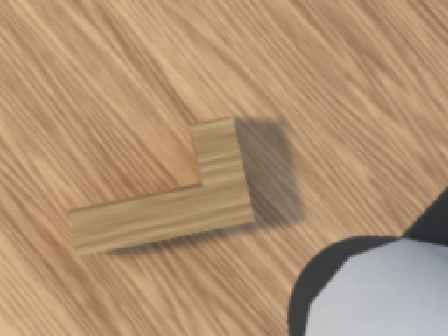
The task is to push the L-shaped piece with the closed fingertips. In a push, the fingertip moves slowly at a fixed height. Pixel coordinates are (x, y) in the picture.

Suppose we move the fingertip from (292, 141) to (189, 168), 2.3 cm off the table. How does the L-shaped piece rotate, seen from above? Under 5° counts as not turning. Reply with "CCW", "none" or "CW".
CCW
